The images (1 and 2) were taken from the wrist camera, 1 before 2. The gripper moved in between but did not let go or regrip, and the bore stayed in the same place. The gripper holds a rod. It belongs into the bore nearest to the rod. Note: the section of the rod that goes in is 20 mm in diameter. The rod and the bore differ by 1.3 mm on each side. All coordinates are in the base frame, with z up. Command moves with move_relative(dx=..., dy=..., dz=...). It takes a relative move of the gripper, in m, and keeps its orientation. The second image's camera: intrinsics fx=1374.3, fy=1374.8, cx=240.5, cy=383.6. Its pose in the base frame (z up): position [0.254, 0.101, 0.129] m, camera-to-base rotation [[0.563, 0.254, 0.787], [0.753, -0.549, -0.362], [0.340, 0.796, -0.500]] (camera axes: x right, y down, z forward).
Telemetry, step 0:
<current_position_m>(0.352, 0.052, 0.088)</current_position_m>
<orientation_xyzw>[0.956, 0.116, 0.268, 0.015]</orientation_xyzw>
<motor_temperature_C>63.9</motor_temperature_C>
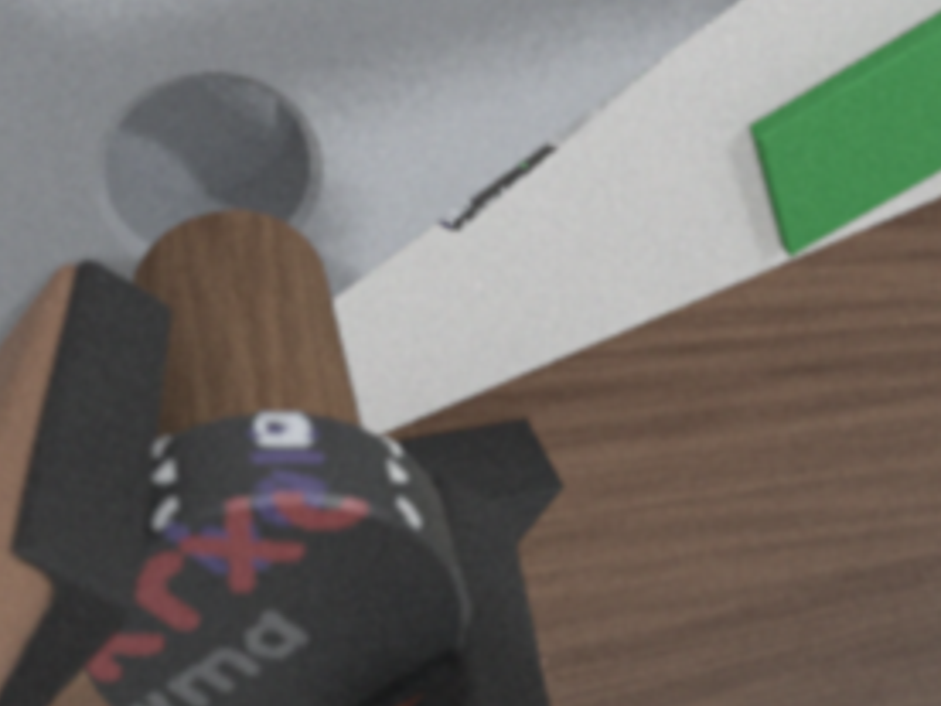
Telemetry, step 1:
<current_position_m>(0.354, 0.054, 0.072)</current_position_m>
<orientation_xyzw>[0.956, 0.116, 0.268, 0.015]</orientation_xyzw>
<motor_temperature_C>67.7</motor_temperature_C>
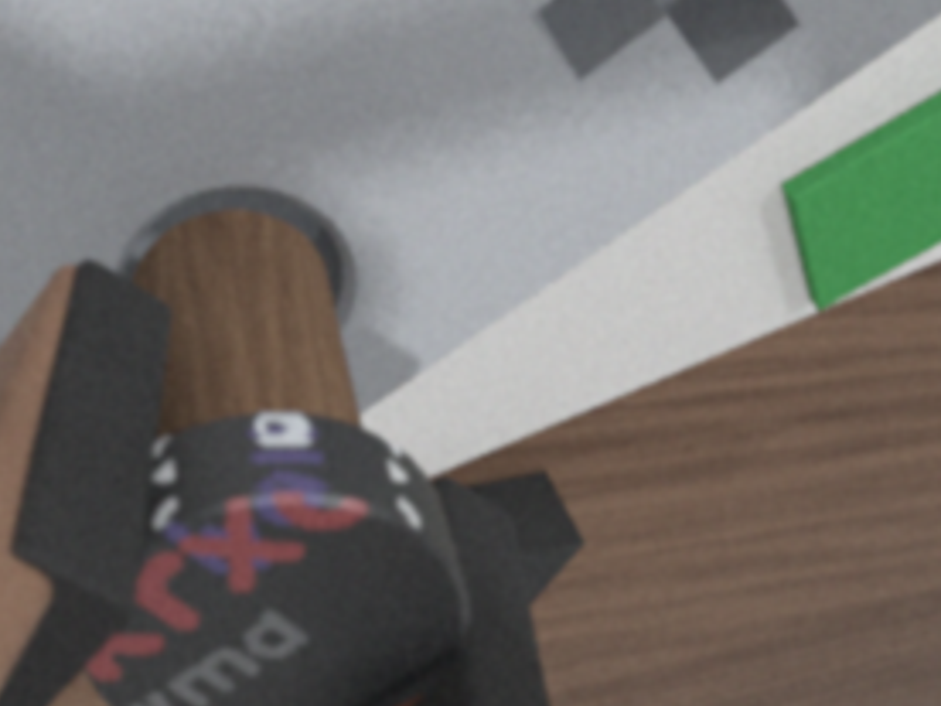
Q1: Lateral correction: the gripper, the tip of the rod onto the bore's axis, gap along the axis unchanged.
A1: move_relative(dx=0.001, dy=0.000, dz=0.000)
